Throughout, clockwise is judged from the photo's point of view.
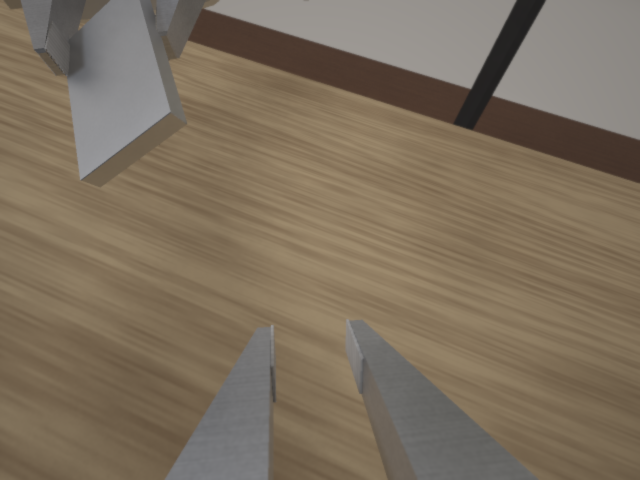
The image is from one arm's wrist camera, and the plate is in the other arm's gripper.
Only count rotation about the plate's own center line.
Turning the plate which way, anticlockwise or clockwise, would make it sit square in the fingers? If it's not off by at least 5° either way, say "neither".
Clockwise
